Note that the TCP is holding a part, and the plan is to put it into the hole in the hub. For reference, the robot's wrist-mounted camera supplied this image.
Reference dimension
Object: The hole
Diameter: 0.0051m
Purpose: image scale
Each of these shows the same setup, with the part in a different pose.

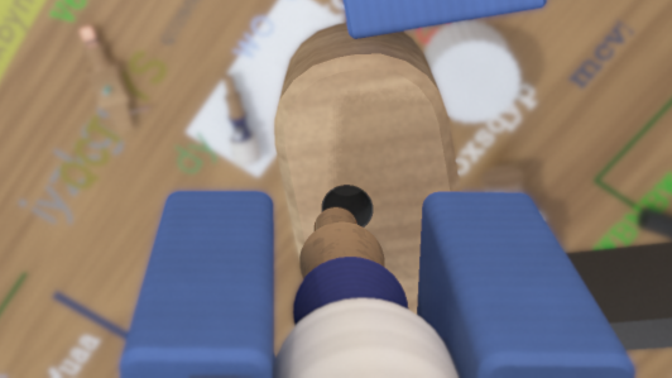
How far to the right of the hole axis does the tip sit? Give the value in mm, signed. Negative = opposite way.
-1.2
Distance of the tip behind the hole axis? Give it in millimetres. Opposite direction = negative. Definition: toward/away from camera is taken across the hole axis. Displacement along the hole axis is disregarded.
0.7
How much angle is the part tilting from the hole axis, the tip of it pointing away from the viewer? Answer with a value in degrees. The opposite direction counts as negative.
6
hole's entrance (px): (347, 208)
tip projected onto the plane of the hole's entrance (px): (335, 215)
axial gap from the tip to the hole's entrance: 3.0 mm

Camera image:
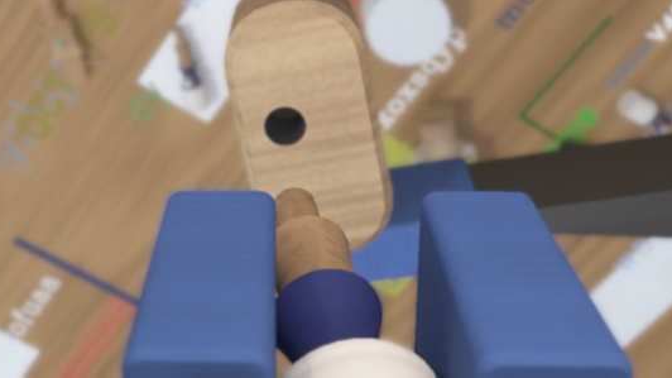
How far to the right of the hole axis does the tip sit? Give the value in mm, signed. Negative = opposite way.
0.8
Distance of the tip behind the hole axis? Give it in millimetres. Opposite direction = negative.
-0.9
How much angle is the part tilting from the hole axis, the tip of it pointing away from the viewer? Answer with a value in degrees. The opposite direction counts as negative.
0
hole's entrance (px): (285, 126)
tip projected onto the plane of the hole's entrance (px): (291, 120)
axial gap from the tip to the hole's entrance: 23.0 mm

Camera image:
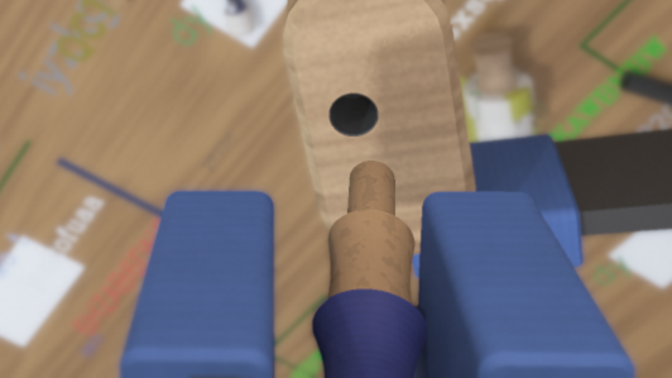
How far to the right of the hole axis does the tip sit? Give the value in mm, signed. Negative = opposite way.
1.4
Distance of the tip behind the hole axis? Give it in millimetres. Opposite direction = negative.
1.5
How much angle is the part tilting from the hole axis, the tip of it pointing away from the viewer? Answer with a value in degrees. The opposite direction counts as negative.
-7
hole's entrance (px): (353, 115)
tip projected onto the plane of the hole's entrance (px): (367, 126)
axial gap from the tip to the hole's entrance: 10.4 mm

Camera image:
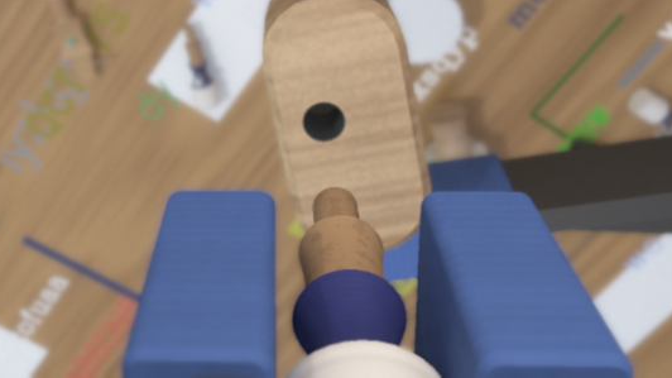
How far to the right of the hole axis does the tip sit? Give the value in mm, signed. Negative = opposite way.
0.0
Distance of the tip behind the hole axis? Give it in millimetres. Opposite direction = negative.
0.0
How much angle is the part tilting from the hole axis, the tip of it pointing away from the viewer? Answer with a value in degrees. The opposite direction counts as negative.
0
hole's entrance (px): (323, 122)
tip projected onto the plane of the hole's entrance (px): (323, 122)
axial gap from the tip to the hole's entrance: 22.2 mm
